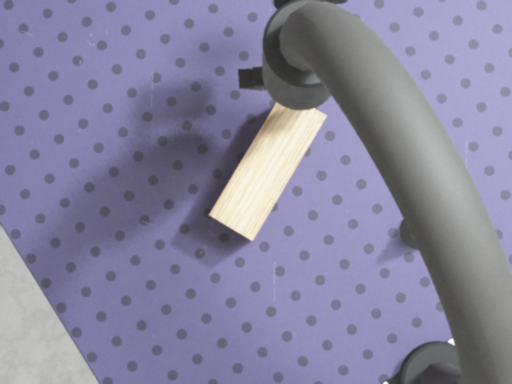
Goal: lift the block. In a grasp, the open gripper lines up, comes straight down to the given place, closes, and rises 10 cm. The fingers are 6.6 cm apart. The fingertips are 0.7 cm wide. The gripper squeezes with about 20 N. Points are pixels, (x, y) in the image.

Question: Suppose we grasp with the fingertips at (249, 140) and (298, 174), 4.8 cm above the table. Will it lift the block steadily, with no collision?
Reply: Yes
